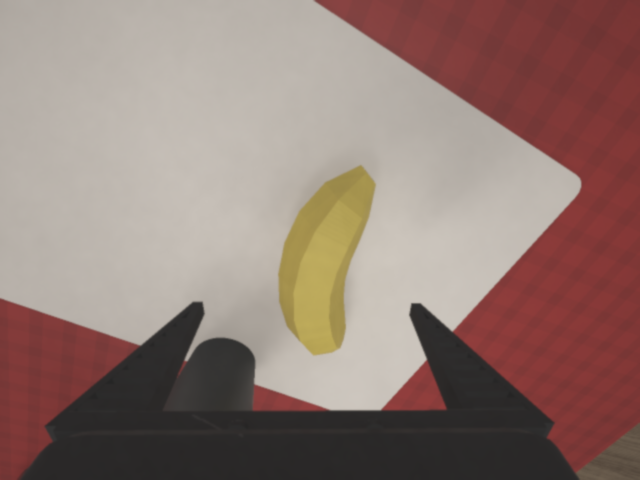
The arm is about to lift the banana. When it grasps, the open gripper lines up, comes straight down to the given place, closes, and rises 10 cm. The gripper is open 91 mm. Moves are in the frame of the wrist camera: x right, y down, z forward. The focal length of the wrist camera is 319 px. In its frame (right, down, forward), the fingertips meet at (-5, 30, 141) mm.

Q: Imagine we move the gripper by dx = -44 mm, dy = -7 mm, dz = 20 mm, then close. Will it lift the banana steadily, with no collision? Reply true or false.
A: false

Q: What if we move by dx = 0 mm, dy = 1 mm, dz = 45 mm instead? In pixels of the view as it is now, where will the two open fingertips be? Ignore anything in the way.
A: (232, 293) and (388, 294)

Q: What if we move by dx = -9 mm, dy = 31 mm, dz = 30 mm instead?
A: (207, 353) and (378, 354)

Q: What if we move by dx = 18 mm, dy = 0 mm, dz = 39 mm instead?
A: (261, 292) and (421, 294)
